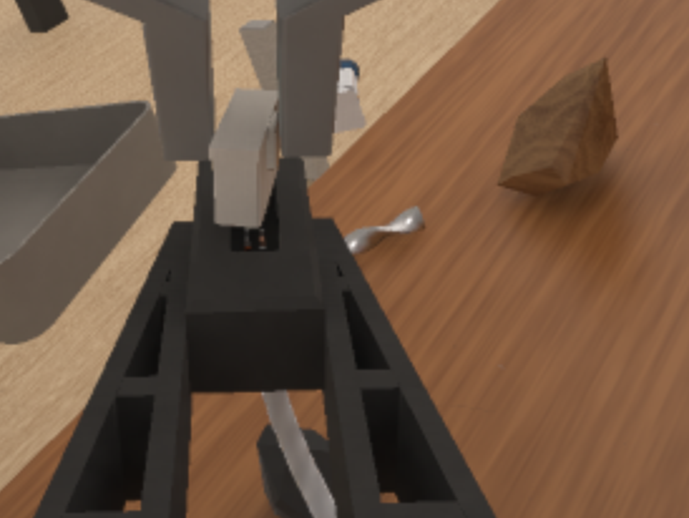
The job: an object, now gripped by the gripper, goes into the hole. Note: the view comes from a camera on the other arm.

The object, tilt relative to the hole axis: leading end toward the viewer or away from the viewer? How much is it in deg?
0°

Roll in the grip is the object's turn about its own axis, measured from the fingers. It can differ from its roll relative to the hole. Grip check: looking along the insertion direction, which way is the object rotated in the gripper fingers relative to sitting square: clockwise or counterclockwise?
Clockwise

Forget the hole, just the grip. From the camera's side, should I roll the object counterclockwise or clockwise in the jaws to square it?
counterclockwise

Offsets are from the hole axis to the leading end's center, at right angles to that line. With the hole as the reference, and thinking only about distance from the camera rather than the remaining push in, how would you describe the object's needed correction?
Closer to the camera

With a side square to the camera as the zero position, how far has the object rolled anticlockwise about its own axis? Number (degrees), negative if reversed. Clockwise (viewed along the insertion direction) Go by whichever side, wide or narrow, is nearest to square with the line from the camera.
-11

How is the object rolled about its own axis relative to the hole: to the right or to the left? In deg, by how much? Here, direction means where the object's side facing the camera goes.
Left, 11°

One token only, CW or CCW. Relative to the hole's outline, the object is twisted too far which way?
CW

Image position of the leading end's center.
(248, 193)

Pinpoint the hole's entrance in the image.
(254, 214)

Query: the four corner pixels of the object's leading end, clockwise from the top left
(238, 162), (279, 165), (260, 229), (214, 225)

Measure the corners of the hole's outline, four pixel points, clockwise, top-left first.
(230, 182), (275, 181), (281, 250), (229, 252)

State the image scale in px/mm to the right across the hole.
5.9

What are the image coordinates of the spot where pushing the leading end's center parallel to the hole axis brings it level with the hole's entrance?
(249, 207)

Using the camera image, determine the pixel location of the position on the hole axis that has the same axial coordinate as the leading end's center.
(253, 199)
